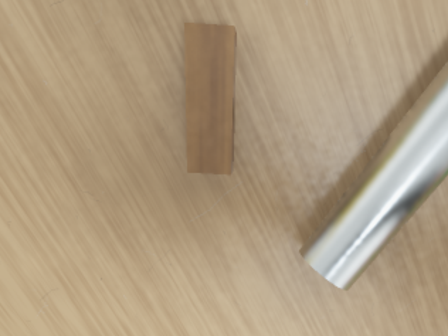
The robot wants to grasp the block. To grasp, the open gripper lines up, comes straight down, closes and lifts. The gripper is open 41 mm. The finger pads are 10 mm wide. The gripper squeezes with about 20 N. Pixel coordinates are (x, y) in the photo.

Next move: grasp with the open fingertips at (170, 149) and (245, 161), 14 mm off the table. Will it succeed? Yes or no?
Yes
